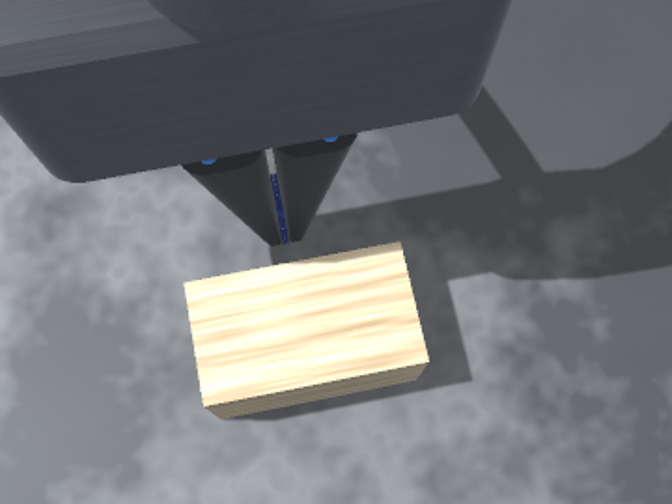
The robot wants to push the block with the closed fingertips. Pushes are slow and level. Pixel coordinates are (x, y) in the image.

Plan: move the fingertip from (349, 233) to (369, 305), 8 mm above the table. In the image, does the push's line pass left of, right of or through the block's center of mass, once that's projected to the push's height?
Right of it

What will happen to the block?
It slides, and turns clockwise by about 25° (seen from above).
